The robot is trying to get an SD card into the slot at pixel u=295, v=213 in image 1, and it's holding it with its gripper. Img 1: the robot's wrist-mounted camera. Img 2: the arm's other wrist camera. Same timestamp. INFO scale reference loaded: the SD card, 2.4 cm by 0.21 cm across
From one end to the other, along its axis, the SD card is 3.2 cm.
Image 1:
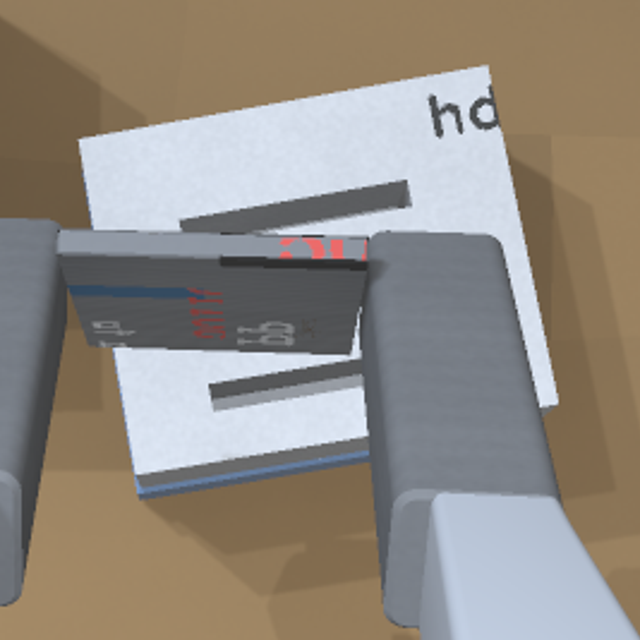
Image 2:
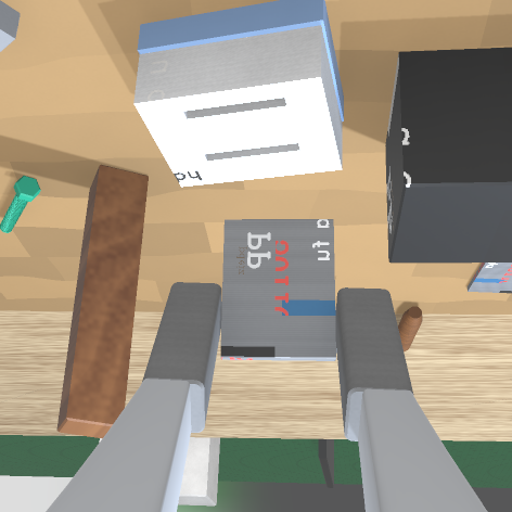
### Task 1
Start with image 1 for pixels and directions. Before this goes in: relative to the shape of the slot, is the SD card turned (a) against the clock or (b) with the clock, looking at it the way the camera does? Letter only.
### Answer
b
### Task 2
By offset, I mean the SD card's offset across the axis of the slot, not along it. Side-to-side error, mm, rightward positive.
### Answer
-8.6 mm
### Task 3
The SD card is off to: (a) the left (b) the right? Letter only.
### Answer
a
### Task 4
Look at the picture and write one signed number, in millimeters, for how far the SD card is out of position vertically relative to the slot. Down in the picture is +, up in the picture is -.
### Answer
+19.1 mm
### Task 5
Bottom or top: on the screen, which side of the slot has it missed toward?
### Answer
bottom
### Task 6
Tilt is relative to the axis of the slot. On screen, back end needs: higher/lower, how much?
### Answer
Lower, 3.9°
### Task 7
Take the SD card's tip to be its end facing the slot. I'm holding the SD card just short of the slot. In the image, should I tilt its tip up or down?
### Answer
Up
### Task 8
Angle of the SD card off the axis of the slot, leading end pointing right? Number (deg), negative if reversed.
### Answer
1.1
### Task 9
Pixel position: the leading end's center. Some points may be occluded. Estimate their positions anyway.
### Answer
(219, 340)
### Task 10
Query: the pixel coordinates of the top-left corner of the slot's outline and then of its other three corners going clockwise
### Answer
(178, 219), (407, 179), (412, 206), (183, 246)
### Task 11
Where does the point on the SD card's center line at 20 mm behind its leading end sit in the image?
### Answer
(214, 284)
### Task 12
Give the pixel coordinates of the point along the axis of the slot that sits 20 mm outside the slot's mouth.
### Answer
(302, 167)
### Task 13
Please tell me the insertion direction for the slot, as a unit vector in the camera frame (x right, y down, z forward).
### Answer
[0.10, 0.17, 0.98]
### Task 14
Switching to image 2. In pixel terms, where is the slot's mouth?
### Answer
(251, 152)
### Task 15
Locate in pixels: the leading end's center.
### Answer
(278, 220)
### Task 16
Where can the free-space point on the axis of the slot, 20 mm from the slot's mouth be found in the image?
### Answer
(248, 219)
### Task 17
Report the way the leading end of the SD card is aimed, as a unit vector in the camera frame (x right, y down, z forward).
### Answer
[0.04, -0.95, 0.32]
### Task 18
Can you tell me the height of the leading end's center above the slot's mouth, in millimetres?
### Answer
31.6
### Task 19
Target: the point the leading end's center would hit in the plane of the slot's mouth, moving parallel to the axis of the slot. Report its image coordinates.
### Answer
(282, 104)
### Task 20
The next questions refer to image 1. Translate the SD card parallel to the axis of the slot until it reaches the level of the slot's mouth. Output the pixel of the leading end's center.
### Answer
(218, 388)
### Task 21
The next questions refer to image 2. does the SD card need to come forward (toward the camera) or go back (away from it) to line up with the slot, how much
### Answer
back, 19.7 mm
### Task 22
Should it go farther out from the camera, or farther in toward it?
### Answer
Farther out from the camera, 19.7 mm.
